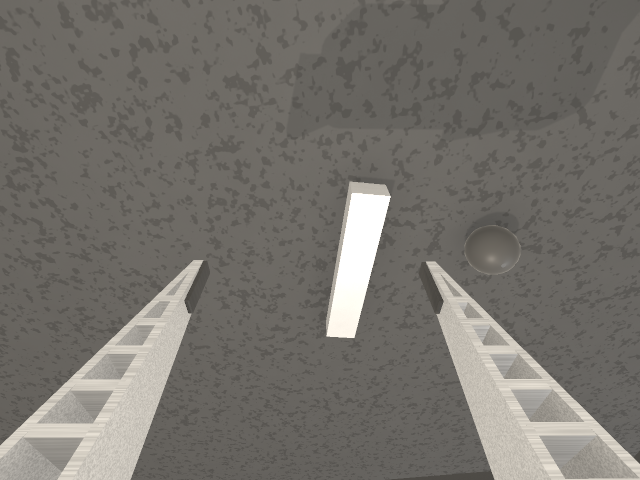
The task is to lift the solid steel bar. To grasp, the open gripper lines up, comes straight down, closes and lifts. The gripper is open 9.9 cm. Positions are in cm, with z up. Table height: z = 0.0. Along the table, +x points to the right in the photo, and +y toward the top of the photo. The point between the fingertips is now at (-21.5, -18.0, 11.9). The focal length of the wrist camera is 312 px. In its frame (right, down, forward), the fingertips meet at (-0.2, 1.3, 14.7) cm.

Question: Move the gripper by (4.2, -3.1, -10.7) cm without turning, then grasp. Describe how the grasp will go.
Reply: It swings in the fingers, since they grip too far from its center of mass.

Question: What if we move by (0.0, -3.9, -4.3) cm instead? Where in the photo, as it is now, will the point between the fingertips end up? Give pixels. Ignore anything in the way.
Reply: (315, 271)

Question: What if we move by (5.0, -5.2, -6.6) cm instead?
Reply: (383, 264)

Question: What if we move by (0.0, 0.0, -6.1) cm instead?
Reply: (315, 205)

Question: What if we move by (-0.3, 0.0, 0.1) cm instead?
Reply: (307, 269)

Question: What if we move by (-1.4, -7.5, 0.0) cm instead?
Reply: (292, 363)

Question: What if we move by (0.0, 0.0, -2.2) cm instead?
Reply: (315, 240)

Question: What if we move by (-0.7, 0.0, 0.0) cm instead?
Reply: (300, 267)

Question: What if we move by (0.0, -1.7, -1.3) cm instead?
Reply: (315, 276)
